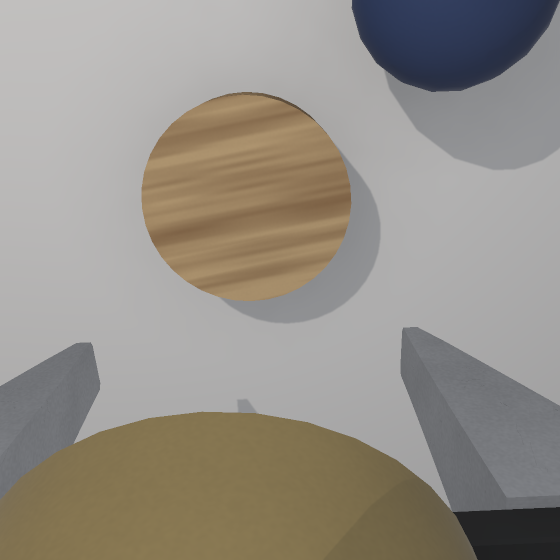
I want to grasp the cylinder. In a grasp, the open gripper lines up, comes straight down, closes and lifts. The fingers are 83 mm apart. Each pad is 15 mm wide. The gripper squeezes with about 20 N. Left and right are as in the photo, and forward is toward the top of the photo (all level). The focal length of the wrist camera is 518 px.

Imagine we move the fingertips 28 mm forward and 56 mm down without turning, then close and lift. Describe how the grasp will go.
It's held firmly, and lifts cleanly.

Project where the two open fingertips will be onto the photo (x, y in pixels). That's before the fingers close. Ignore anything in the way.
[136, 212] and [372, 201]

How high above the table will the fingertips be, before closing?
10 mm

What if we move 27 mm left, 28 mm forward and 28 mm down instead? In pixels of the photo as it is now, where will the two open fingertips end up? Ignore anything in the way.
[23, 236] and [297, 223]

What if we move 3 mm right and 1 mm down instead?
[108, 363] and [411, 348]
